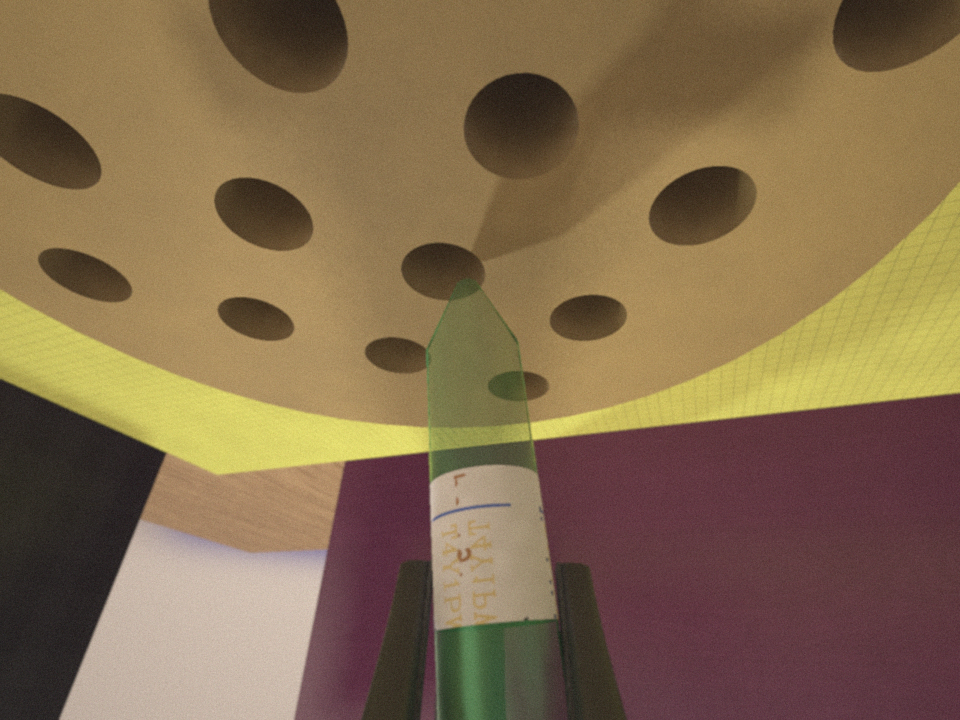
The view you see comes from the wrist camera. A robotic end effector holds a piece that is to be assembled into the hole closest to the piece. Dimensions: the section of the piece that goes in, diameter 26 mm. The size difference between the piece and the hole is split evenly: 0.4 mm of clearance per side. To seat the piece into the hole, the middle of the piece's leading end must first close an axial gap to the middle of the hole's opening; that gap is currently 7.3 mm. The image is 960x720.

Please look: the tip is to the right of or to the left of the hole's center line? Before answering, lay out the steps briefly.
Tip at (467, 285), hole at (443, 273)
Gap along the axis ≈ 7.3 mm
Pushed straight in, it lands at (468, 267)
Its miss has a component of 24.5 px to the right
Scale that way ≈ 3.2 px/mm
Offset = 24.5 / 3.2 = 7.7 mm
Answer: Right
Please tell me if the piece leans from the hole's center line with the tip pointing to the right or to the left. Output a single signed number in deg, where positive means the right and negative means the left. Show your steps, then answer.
Tip at (467, 285)
50 mm back along its center line: (480, 440)
If it were straight, that would be at (456, 438)
The difference has a component of 24.9 px to the right
At about 3.98 px/mm, that's 24.9 / 3.98 = 6.3 mm
Its back end leans asin(6.3 / 50) = 7° that way, so its tip points to the left
Answer: -7
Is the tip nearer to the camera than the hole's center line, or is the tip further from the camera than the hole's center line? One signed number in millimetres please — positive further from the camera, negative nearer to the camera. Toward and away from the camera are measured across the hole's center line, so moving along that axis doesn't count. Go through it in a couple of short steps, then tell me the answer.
Tip at (467, 285), hole at (443, 273)
Gap along the axis ≈ 7.3 mm
Pushed straight in, it lands at (468, 267)
Its miss has a component of 8.5 px nearer to the camera
Scale that way ≈ 2.19 px/mm
Offset = 8.5 / 2.19 = 3.9 mm
Answer: -3.9
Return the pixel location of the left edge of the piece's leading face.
(456, 285)
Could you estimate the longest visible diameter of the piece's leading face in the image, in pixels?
21
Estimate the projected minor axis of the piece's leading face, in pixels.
14
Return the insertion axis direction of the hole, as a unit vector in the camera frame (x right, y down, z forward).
[0.04, -0.84, 0.54]
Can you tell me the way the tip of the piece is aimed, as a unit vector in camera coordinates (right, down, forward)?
[-0.08, -0.86, 0.51]
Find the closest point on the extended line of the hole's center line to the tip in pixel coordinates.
(441, 291)
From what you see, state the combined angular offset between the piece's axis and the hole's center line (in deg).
7
